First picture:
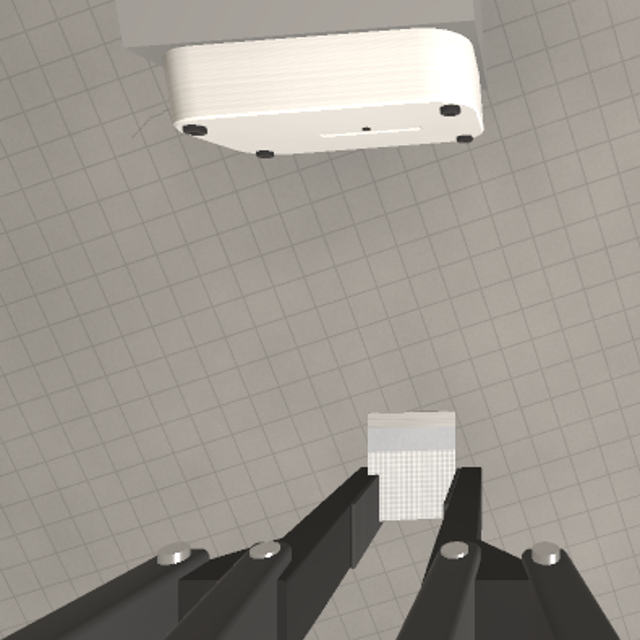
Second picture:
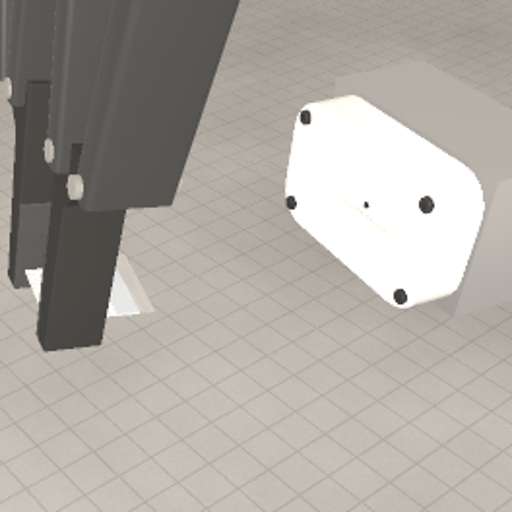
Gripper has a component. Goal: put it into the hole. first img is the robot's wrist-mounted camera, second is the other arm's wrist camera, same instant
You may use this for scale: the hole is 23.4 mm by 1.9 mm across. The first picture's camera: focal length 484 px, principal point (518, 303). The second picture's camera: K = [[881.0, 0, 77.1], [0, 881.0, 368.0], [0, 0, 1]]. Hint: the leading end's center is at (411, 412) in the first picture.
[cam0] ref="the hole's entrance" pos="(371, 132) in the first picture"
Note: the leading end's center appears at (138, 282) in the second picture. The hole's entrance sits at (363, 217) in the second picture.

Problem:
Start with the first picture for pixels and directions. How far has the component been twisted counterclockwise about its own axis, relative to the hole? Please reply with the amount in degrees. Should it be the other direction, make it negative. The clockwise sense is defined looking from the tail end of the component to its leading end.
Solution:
-6
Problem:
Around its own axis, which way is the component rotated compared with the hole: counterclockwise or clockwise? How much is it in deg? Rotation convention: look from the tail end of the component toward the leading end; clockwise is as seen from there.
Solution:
6 degrees clockwise
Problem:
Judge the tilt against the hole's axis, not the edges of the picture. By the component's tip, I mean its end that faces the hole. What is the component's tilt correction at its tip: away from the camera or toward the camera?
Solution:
The tip needs 6° toward the camera.
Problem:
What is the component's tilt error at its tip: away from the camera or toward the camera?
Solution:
The tip is off by 6° away from the camera.
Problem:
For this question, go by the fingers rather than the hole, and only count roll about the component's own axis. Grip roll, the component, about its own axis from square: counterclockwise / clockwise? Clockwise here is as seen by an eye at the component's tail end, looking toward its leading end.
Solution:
Clockwise
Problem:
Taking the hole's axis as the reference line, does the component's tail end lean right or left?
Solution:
Left
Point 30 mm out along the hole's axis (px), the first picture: (385, 257)
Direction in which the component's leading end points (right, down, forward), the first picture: [0.00, -1.00, 0.00]
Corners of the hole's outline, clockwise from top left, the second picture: (339, 194), (391, 236), (389, 241), (338, 200)
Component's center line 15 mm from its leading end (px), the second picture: (83, 287)
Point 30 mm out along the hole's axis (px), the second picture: (270, 241)
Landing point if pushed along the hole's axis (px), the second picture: (369, 222)
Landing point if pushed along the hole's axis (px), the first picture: (381, 131)
